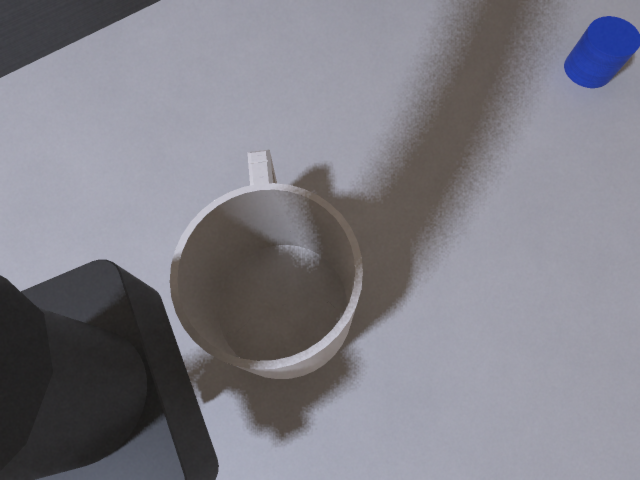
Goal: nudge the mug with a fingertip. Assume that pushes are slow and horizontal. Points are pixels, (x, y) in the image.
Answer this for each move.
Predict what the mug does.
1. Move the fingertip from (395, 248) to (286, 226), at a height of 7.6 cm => It slides, and turns counterclockwise by about 20° (seen from above).
